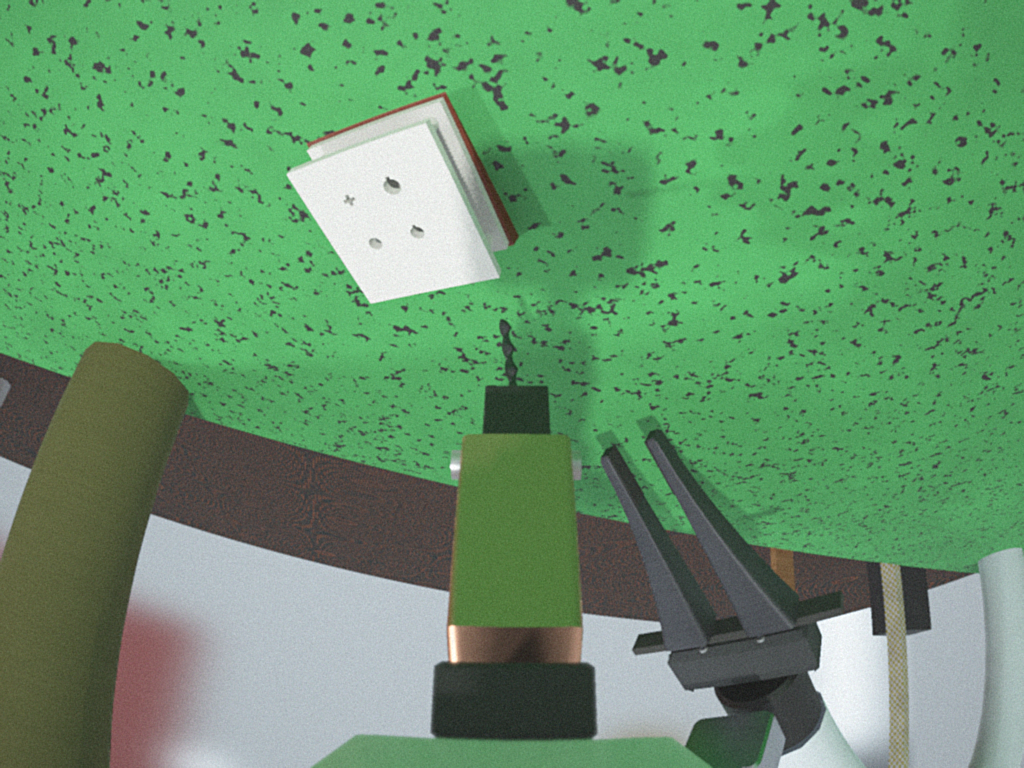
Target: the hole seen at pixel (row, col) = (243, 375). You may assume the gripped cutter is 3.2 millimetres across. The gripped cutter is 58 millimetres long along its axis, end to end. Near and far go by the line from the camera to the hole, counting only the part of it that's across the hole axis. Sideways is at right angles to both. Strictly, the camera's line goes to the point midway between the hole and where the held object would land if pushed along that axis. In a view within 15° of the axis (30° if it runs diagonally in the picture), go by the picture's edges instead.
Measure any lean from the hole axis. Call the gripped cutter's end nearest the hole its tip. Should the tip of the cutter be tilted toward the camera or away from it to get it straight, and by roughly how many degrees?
Toward the camera, 12°
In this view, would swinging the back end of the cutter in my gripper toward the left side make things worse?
No
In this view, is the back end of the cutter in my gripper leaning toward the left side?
No
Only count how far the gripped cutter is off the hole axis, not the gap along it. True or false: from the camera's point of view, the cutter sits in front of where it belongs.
True
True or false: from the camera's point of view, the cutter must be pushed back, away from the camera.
True
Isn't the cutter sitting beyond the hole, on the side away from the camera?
No
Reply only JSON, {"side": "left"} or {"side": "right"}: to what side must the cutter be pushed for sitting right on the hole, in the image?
{"side": "left"}
